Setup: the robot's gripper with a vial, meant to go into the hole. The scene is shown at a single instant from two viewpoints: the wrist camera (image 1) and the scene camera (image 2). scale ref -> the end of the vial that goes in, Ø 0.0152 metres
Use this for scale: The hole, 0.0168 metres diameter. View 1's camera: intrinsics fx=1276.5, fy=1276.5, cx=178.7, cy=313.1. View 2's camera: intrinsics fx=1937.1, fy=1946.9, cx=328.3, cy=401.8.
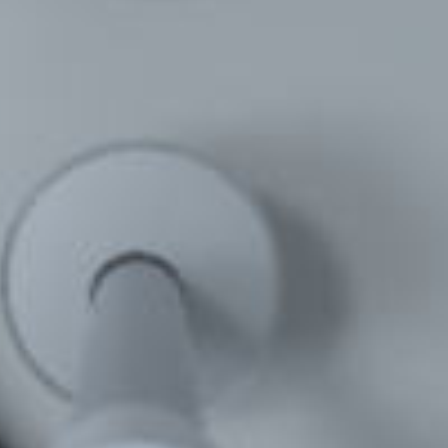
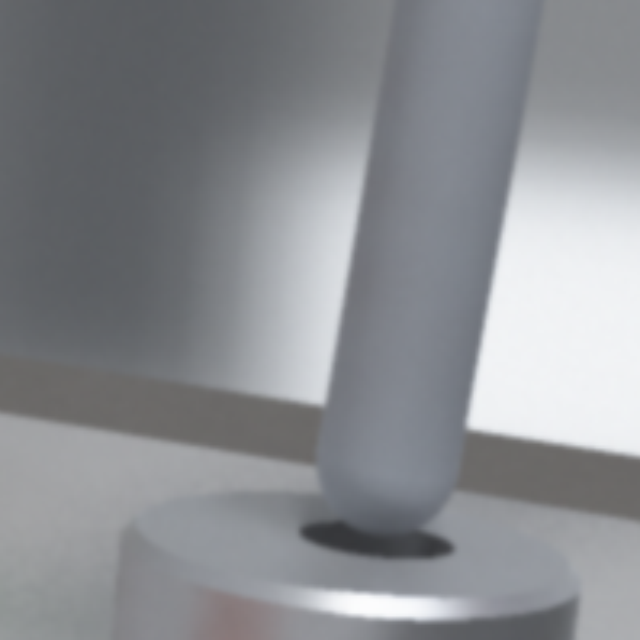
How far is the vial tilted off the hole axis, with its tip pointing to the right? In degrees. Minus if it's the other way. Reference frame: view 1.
+1

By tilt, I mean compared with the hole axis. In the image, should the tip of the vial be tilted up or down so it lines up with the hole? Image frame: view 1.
down

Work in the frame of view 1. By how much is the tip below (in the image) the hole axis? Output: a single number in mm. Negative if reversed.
0
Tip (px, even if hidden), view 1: [137, 298]
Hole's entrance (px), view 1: [137, 300]
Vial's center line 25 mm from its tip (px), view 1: [137, 330]
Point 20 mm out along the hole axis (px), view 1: [140, 315]
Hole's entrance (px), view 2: [376, 539]
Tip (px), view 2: [374, 532]
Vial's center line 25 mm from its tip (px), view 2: [416, 300]
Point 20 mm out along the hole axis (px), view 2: [396, 353]
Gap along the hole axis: 1 mm
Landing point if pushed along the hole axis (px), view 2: [374, 539]
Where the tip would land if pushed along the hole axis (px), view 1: [137, 298]

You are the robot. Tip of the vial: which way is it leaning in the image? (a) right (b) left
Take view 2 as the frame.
b
